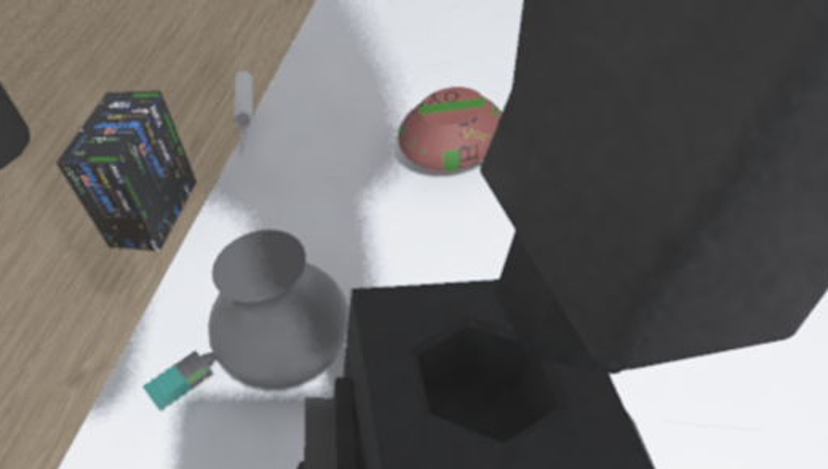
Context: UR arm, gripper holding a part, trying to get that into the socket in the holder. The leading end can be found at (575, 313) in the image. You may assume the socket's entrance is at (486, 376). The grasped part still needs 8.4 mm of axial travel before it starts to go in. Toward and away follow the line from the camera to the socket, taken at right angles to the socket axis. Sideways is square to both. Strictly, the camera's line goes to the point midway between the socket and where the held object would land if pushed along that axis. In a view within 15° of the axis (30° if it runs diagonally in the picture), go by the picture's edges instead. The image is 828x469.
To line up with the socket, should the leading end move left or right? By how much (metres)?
0.0041 m left
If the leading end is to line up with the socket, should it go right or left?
Left
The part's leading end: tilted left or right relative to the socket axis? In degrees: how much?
2° right
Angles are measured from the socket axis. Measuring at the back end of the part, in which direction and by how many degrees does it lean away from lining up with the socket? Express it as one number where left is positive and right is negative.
+2°
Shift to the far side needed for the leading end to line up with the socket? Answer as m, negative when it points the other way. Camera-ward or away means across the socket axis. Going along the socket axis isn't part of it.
-0.0034
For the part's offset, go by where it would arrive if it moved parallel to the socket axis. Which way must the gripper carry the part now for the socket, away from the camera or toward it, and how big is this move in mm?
Toward the camera, 3.4 mm.
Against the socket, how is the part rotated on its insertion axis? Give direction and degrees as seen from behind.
Anticlockwise 7°
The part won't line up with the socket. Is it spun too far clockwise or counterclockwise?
It's spun 7° too far counterclockwise.
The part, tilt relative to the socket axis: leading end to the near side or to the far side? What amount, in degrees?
2° to the far side
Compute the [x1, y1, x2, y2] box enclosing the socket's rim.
[419, 323, 558, 436]
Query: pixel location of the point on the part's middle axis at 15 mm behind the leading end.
(659, 156)
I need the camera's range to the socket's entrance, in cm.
5.8 cm
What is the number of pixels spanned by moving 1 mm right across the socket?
10.9
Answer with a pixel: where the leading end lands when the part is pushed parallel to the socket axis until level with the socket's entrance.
(541, 370)
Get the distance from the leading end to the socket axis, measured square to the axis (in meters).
0.0053
